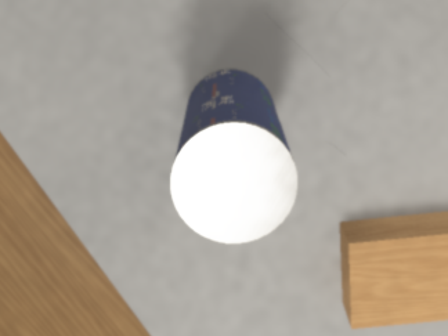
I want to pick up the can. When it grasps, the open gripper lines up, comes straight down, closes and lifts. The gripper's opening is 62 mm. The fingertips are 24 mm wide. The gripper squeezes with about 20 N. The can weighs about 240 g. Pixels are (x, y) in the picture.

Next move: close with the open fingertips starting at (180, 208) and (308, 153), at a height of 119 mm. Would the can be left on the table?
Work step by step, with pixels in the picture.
Way in: clear.
The fingers overlap it by 15 mm from their tips.
Width at the pads: 52 mm
Once gripped, the pads press on it head-on.
Weight: about 240 g
Center of mass: (232, 142), 5 mm horizontally from the middle of where it's gripped
The pads can hold that.
Answer: No
